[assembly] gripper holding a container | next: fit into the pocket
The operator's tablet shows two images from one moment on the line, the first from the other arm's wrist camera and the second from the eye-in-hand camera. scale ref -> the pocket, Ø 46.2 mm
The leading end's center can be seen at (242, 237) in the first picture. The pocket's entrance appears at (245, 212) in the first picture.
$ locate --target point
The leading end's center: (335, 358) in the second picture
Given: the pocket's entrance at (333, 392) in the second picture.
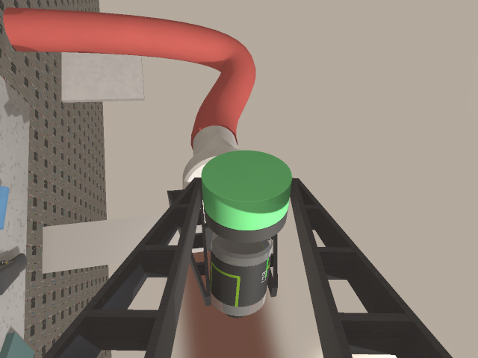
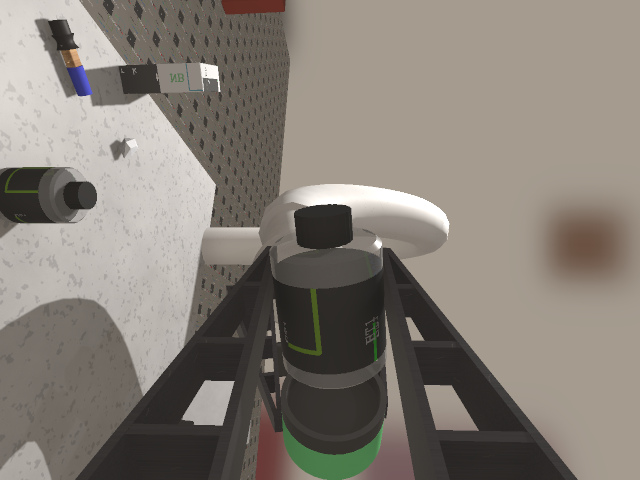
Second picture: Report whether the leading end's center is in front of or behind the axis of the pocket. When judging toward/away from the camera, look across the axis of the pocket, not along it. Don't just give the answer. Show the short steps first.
Leading end at (335, 358), pocket at (333, 392)
Gap along the axis ≈ 32.3 mm
Pushed straight in, it lands at (333, 407)
Its miss has a component of 15.4 px toward the viewer
Scale that way ≈ 1.76 px/mm
Offset = 15.4 / 1.76 = 8.8 mm
Answer: in front
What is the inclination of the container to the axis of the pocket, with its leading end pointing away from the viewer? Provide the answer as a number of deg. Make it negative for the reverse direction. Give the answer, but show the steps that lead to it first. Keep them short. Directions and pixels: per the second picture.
If it were straight, the container would be seen about 43° from end-on
It's seen about 56° from end-on
Its tail end leans 56 - 43 = 13° away from the viewer, so its leading end points toward the viewer
Answer: -13
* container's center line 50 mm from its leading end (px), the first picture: (237, 291)
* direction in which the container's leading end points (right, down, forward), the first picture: [0.07, -0.93, -0.37]
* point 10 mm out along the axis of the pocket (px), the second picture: (334, 378)
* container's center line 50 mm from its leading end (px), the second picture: (325, 249)
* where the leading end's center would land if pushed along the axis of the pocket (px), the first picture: (242, 203)
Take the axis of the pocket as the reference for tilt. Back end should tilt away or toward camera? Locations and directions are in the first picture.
away
